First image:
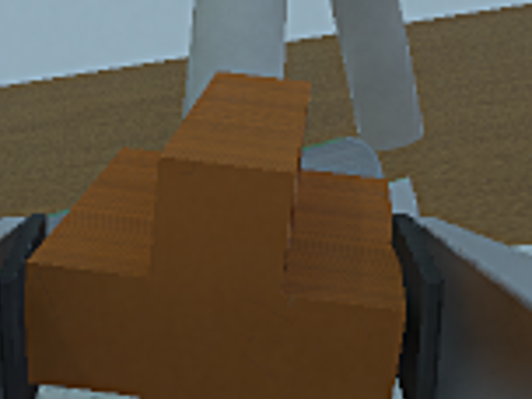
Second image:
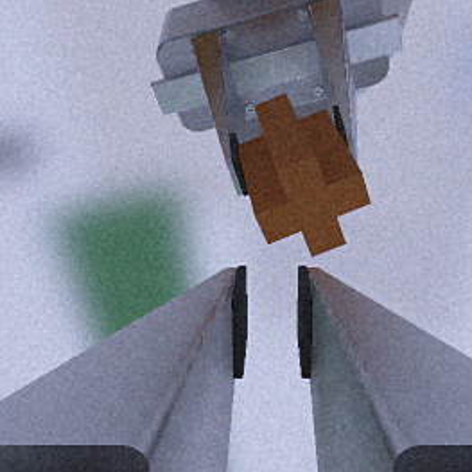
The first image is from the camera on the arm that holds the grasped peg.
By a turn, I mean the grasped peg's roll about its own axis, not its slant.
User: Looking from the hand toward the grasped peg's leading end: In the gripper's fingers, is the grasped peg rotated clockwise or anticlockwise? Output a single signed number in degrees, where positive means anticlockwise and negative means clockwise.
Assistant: -6
